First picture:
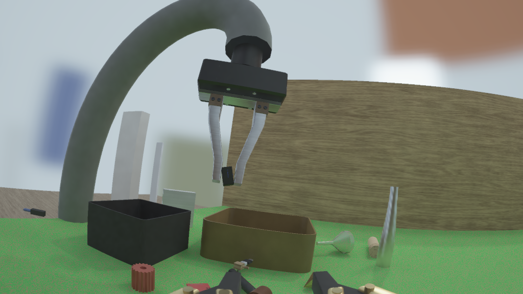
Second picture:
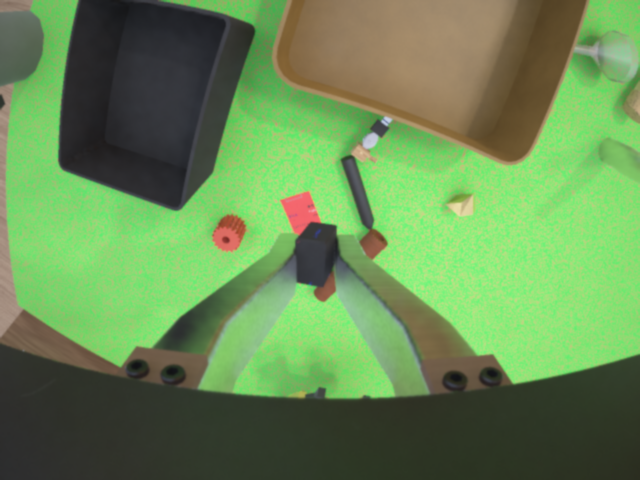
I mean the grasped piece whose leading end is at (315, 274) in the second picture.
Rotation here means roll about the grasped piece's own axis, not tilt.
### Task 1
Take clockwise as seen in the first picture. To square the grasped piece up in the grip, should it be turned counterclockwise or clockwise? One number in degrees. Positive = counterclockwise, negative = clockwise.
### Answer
-15
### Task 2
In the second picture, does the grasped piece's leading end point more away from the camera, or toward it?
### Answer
away
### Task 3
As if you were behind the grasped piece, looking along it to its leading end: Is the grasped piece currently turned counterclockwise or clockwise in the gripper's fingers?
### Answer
clockwise
